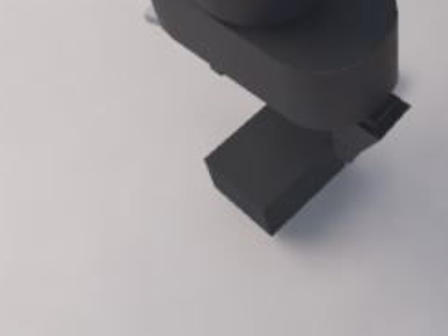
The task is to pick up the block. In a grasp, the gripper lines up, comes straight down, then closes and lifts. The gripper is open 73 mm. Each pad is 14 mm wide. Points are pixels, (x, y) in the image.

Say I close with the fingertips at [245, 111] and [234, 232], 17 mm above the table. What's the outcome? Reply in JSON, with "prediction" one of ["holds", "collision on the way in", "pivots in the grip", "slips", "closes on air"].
{"prediction": "slips"}
